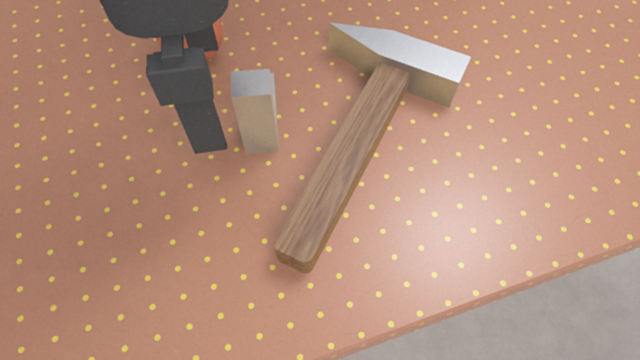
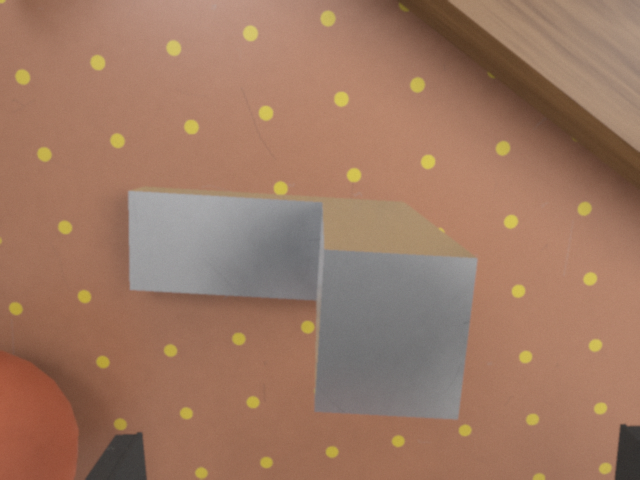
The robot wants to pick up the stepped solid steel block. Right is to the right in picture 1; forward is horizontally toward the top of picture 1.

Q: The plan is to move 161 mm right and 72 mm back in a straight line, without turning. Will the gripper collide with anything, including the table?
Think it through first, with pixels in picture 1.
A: Path of the gripper's tip: [207, 96] to [453, 186]
Height above the table: 61 mm to 61 mm
After 58 mm, a finger hits the stepped solid steel block at [258, 69].
Answer: Yes
